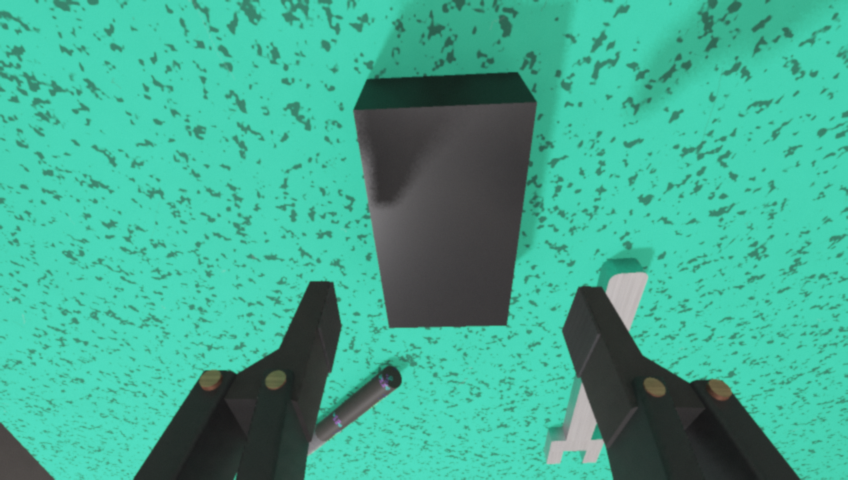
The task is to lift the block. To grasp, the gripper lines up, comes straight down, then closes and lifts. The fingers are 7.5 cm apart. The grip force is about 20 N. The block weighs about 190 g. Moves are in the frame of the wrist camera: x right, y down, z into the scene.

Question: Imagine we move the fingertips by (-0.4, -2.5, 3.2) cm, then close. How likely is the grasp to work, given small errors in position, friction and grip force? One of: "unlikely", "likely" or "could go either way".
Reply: likely
